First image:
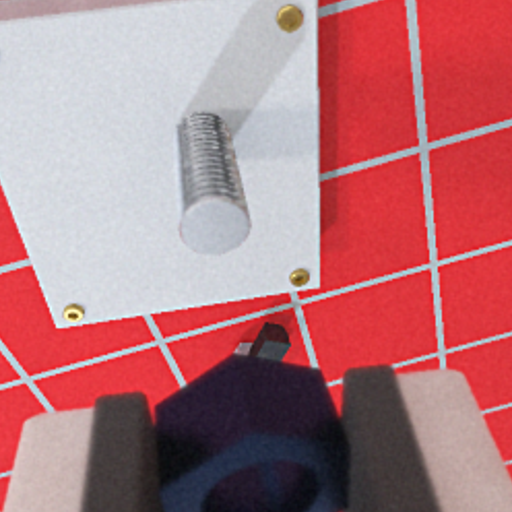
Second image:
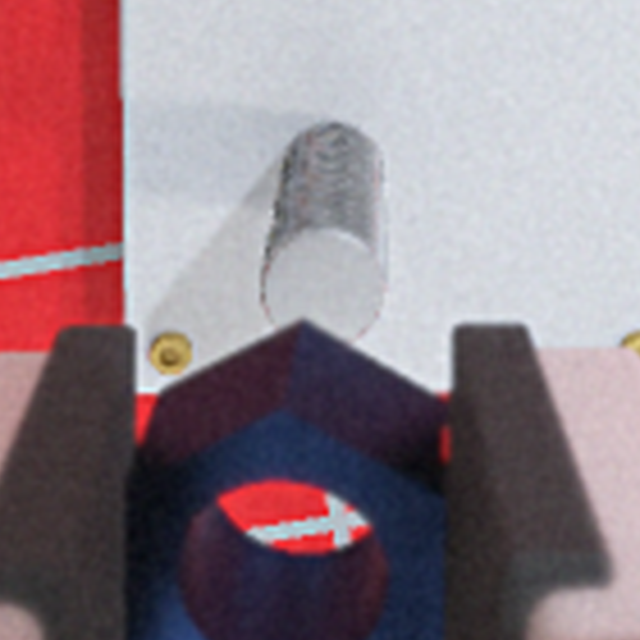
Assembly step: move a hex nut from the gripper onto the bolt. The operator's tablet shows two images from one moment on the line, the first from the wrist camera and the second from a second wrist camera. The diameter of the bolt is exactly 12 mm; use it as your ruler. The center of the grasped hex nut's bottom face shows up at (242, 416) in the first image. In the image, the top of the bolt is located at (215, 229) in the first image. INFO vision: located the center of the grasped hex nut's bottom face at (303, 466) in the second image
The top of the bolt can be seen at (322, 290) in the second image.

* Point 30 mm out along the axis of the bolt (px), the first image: (238, 388)
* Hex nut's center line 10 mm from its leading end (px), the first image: (261, 498)
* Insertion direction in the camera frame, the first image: [-0.13, -0.55, 0.83]
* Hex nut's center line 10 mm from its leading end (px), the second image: (282, 576)
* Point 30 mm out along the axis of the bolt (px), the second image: (304, 498)
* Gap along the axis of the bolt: 31 mm
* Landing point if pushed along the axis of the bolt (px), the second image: (323, 257)
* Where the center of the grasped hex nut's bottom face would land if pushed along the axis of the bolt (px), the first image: (217, 244)

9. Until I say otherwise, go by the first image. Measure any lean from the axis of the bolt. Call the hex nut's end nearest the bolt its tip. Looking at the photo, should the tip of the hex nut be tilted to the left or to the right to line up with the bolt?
To the right.

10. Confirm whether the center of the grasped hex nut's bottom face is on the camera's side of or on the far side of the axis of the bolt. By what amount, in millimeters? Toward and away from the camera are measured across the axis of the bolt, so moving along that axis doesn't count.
3 mm to the far side

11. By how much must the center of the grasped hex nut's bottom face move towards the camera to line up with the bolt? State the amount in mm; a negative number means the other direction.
3
